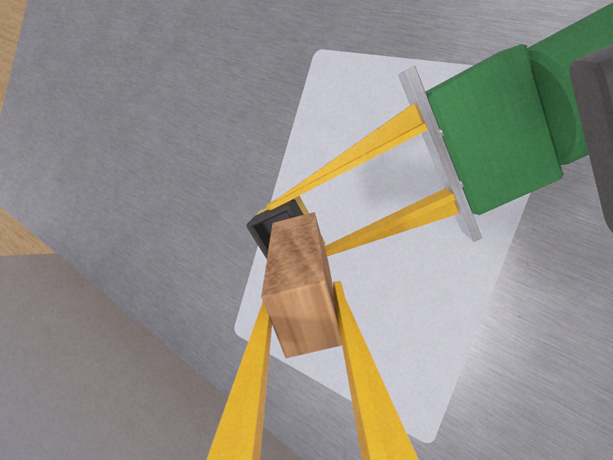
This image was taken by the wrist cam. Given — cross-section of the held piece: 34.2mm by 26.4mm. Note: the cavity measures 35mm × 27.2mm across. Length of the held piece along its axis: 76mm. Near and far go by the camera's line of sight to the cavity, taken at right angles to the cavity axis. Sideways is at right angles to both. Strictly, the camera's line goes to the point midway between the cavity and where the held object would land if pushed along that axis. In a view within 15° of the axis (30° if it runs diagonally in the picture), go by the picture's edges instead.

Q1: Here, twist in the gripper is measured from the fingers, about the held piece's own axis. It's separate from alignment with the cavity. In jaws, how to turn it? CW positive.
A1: +13.3°
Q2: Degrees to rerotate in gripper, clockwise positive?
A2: +13.3°
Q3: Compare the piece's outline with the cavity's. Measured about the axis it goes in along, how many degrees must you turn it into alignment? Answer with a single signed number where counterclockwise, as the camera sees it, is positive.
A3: +13.9 degrees
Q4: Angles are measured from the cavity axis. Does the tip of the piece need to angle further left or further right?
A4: Further right
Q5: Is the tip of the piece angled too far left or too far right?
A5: Too far left
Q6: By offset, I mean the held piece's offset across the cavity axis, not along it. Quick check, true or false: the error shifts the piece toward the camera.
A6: True
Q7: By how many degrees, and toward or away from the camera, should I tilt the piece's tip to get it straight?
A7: 10.2 degrees, toward the camera.
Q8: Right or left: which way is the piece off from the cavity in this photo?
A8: It's off to the right.
